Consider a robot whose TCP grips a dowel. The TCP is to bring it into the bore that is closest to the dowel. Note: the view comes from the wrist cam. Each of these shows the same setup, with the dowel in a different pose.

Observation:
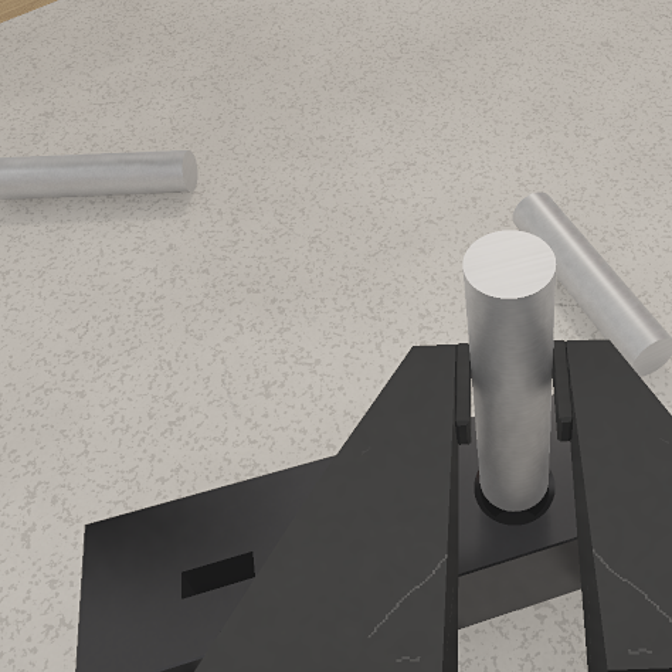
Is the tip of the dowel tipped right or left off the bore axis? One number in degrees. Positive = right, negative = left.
0.0
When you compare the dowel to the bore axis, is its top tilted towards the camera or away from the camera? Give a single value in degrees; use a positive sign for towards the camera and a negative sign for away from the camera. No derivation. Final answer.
0.0
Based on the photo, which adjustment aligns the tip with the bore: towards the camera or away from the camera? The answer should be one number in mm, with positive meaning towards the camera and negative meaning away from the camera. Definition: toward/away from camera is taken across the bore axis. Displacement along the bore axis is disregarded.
0.0
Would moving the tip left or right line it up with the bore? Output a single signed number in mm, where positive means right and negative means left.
0.0
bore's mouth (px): (514, 486)
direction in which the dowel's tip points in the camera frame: [0.02, 0.72, 0.69]

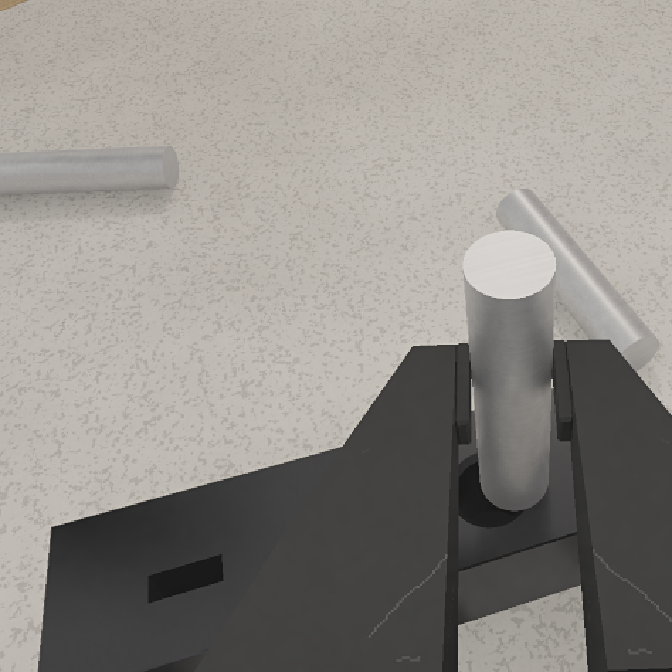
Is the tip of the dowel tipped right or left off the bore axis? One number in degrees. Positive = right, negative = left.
0.0
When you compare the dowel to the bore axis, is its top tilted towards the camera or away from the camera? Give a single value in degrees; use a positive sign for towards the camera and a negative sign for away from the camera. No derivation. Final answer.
0.0
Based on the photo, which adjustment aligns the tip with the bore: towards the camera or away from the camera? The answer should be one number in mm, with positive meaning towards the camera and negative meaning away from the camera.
1.5
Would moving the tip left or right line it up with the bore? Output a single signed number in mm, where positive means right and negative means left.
-4.5
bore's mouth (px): (490, 487)
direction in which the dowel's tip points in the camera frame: [0.02, 0.72, 0.69]

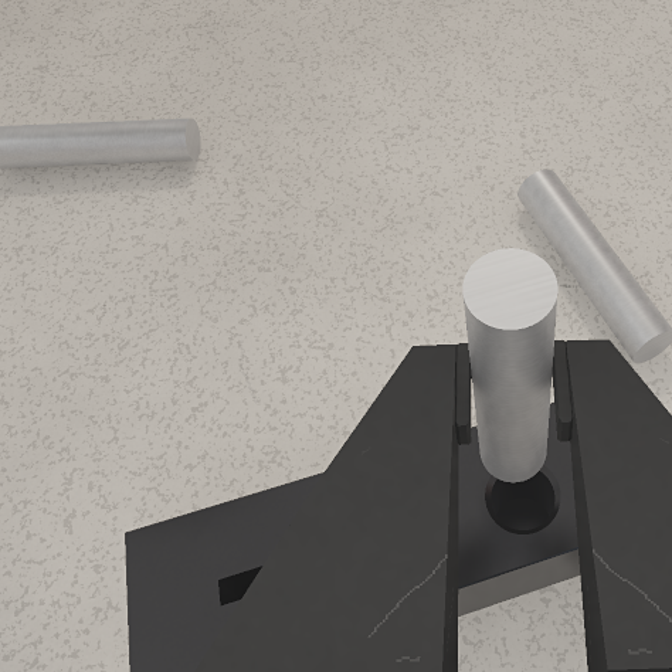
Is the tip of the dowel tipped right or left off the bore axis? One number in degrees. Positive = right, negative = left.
0.0
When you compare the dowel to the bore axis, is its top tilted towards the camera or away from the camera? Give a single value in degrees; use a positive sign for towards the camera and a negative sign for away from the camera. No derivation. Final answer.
0.0
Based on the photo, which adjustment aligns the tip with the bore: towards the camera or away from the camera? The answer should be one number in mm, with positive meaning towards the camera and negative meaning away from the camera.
4.0
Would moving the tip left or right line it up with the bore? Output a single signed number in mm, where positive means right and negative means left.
1.8
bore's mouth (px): (522, 495)
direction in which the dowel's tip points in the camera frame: [0.02, 0.60, 0.80]

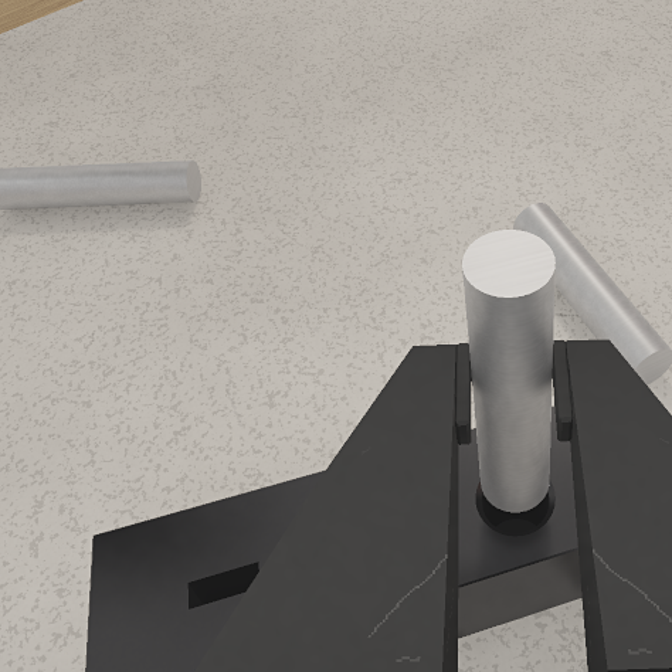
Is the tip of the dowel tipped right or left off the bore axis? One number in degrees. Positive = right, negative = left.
0.2
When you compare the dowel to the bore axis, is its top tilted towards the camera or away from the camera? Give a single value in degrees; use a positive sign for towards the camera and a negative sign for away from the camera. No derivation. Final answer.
-0.4
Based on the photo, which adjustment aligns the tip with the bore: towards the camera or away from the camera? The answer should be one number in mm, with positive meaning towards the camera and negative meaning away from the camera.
-0.1
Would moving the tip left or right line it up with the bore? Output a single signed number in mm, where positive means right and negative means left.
0.0
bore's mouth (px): (515, 497)
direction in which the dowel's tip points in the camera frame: [0.02, 0.73, 0.68]

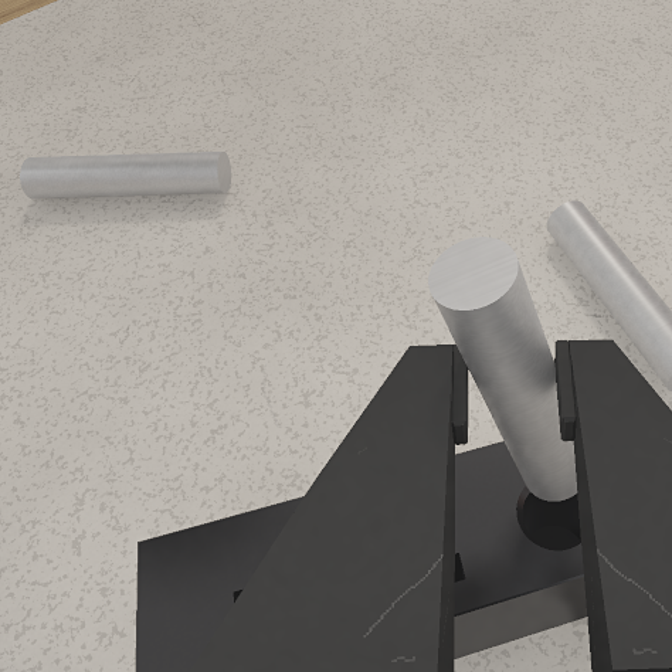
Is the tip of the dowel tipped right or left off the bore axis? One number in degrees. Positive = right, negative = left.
12.4
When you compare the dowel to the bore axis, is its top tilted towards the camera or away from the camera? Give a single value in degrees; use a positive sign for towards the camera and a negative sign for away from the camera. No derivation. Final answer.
1.3
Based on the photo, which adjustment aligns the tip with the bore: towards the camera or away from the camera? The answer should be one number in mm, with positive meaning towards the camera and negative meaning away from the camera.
3.6
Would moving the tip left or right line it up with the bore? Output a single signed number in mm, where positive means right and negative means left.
0.4
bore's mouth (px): (556, 510)
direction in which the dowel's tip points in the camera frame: [0.24, 0.67, 0.70]

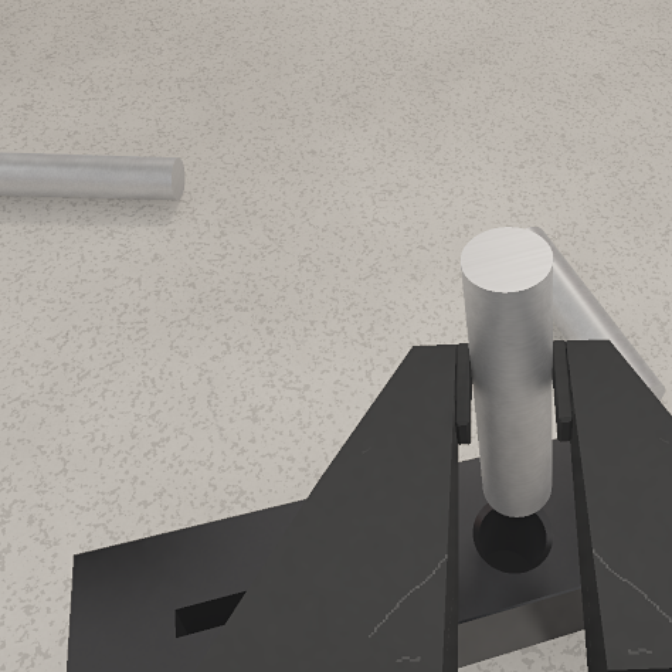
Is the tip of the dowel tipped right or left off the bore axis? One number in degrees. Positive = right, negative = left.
6.4
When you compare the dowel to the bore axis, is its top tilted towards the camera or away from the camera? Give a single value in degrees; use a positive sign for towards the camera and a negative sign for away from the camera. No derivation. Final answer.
-1.0
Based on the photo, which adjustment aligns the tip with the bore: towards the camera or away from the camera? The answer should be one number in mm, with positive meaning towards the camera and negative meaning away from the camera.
4.0
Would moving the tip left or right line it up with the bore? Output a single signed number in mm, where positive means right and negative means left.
0.7
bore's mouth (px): (513, 533)
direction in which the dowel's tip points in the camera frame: [0.04, 0.75, 0.66]

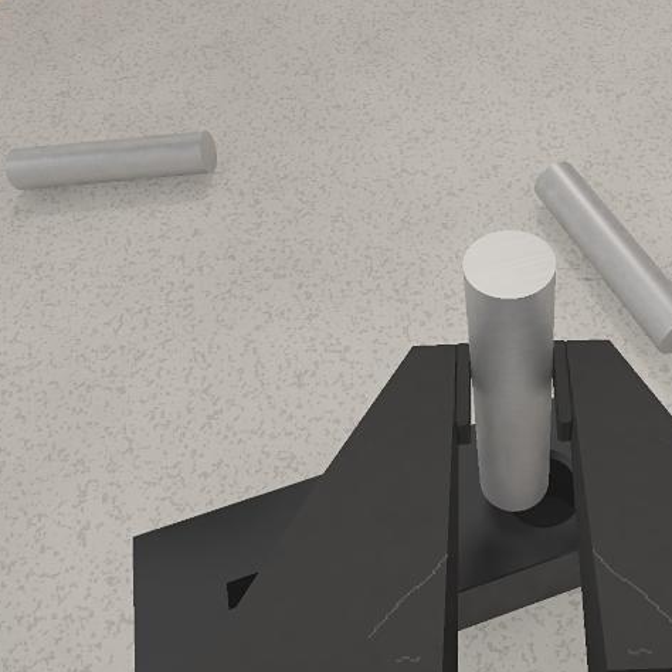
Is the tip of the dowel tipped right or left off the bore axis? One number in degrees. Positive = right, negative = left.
-4.4
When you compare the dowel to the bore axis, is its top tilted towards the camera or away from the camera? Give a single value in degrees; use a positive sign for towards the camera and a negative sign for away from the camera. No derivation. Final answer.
-6.4
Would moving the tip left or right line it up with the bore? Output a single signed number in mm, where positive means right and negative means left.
5.0
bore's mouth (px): (543, 487)
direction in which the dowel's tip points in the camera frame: [0.02, 0.72, 0.69]
